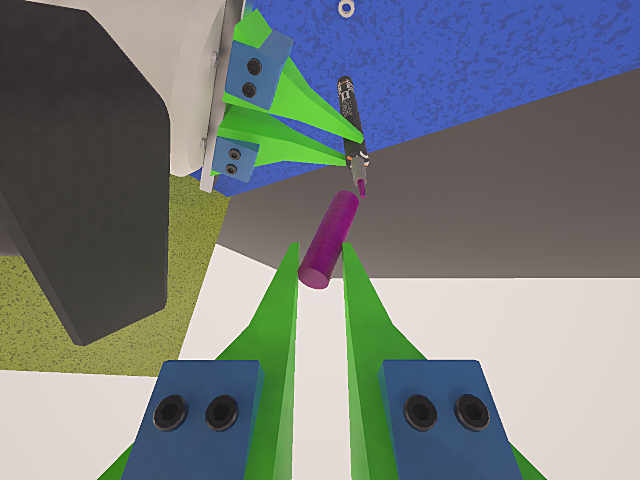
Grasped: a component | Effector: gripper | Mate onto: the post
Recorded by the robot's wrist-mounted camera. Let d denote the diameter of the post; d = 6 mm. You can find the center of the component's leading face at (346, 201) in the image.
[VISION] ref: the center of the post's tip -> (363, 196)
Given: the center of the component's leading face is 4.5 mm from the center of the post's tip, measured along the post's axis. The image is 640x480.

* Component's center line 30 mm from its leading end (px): (320, 259)
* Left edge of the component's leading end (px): (333, 200)
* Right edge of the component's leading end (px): (359, 201)
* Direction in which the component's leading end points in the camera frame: [0.32, -0.70, 0.64]
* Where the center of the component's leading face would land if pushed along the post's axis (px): (345, 193)
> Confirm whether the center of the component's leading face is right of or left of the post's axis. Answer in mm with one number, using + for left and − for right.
+6.6
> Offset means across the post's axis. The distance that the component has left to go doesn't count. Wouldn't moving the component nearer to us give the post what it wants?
No
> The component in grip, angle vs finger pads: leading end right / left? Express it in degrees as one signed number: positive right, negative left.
+19
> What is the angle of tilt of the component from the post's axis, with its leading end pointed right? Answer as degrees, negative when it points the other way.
+19
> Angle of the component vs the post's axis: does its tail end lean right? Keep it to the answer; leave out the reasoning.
No
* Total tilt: 19°
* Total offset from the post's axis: 7.1 mm
